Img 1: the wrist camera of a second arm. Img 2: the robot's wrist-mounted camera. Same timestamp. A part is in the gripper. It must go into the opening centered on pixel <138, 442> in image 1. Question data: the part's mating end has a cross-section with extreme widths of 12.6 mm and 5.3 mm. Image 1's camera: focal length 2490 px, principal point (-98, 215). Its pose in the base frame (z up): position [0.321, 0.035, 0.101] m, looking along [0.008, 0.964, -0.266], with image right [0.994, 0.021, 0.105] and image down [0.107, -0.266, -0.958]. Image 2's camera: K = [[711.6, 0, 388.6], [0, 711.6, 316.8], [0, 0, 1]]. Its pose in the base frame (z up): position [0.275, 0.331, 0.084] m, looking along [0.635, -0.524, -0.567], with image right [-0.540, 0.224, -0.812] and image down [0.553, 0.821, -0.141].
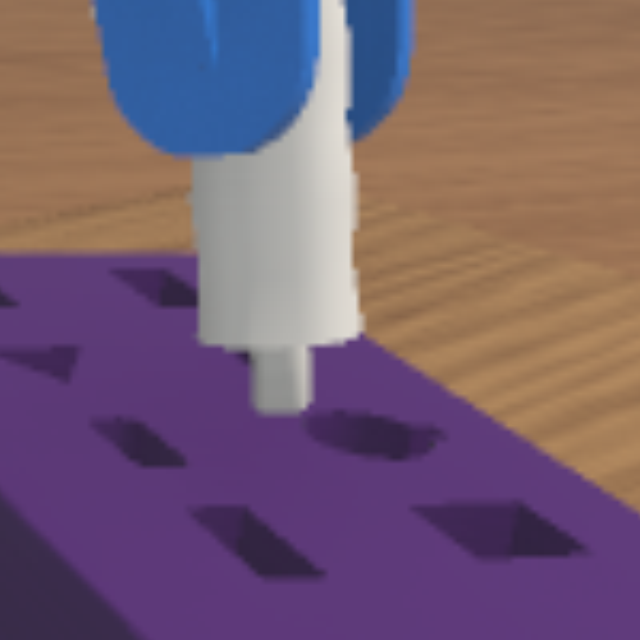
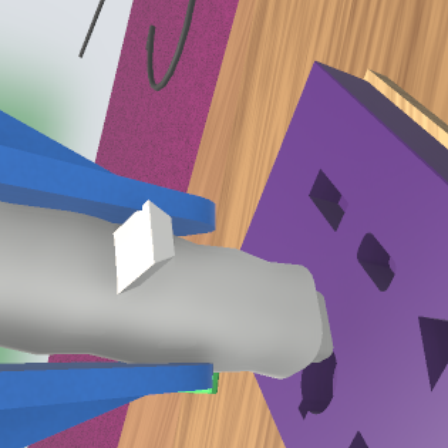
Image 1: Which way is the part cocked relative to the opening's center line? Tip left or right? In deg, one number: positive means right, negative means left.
+11

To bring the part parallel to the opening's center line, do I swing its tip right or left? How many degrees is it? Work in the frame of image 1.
11° left

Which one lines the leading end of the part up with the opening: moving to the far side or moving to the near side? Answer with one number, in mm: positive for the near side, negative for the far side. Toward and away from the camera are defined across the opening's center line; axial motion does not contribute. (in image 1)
+7.0

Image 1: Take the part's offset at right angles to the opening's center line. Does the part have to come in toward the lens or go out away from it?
in

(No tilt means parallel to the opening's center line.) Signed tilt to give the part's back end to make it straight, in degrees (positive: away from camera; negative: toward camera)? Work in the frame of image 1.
-5°

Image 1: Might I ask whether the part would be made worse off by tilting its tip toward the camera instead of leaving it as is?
Yes

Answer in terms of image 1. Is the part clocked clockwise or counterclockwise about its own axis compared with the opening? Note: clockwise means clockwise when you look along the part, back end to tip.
Clockwise

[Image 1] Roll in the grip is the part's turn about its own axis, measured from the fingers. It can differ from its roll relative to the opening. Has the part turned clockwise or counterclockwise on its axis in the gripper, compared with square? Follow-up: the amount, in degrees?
22° counterclockwise
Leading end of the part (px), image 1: (282, 397)
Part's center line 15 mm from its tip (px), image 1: (275, 246)
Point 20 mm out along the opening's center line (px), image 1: (165, 243)
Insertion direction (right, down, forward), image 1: [-0.11, 0.96, 0.27]
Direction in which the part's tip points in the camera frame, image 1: [0.07, 0.99, 0.15]
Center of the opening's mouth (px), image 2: (375, 261)
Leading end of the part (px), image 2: (319, 327)
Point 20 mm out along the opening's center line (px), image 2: (268, 237)
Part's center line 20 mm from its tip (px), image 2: (222, 310)
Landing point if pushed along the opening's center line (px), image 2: (340, 330)
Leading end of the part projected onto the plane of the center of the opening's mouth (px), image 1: (275, 439)

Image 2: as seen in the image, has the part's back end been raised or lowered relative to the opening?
it's been raised.

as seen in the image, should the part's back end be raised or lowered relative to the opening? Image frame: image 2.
it should be lowered.
